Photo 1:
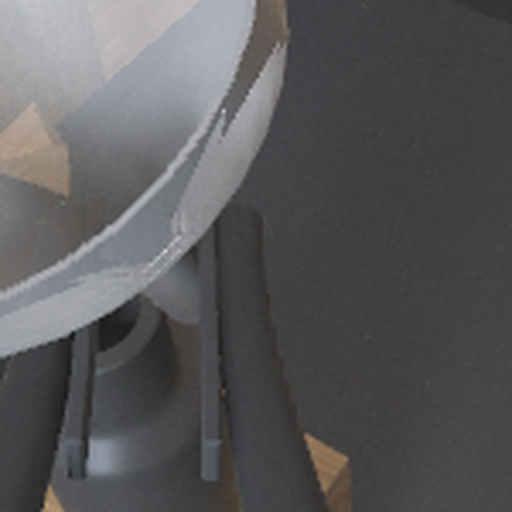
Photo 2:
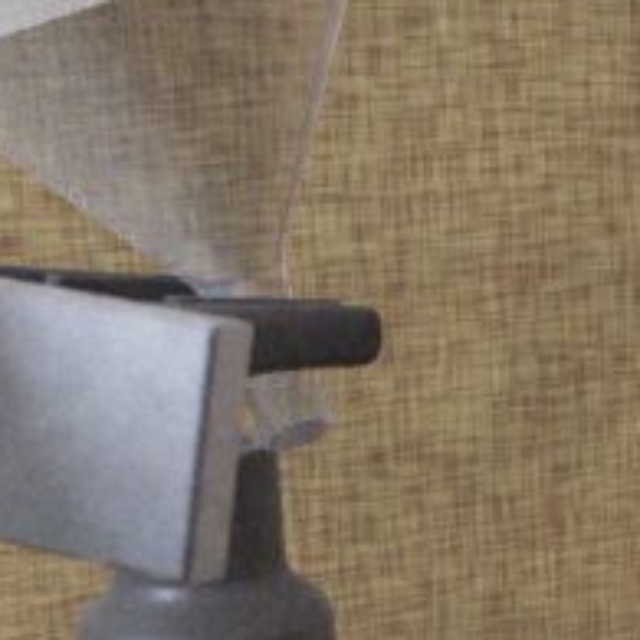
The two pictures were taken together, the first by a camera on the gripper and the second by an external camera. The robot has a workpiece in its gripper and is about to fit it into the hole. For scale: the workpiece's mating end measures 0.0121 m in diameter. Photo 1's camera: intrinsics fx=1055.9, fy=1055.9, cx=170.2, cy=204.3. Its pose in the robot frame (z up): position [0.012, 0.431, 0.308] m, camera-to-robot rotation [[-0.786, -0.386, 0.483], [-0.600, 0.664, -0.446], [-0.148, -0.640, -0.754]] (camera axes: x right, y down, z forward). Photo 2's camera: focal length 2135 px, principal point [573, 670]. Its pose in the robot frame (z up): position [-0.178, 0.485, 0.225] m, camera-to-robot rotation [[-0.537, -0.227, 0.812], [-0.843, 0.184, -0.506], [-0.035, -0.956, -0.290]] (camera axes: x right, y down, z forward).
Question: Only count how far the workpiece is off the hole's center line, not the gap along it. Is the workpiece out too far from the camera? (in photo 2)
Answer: No
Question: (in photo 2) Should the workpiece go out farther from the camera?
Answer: Yes
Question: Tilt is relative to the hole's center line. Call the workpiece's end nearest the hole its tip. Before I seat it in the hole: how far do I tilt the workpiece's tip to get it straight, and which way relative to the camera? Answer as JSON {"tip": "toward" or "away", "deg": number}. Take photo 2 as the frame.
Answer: {"tip": "toward", "deg": 4}
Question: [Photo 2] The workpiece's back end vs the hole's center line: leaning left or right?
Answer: left
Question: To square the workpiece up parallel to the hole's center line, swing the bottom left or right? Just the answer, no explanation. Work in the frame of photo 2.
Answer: left
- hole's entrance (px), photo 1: [87, 309]
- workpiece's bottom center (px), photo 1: [191, 294]
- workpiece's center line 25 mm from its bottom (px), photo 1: [131, 226]
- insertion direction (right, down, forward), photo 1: [0.15, 0.64, 0.75]
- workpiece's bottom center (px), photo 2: [300, 436]
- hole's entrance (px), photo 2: [190, 444]
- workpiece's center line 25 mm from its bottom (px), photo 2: [233, 261]
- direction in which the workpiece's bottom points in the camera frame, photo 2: [0.30, 0.87, 0.38]
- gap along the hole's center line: 2 mm
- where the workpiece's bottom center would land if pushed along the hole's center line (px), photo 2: [300, 447]
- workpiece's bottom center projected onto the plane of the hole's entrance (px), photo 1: [192, 299]
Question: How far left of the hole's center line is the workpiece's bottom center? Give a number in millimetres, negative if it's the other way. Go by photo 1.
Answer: -16
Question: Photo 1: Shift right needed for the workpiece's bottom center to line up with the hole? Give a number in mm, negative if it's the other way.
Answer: -16
